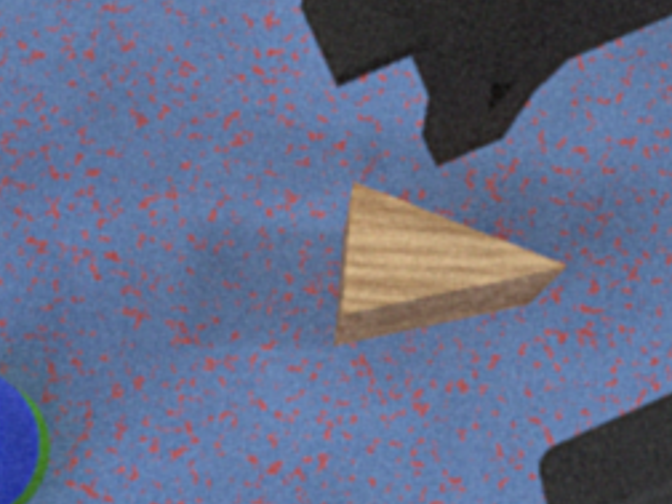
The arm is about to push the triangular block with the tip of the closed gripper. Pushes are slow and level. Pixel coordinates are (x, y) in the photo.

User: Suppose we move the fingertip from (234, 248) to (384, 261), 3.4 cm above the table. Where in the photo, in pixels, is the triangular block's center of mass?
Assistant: (410, 275)

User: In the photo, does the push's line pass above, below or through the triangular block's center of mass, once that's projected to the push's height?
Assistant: Through it

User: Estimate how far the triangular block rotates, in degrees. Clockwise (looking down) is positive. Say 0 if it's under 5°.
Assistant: 0
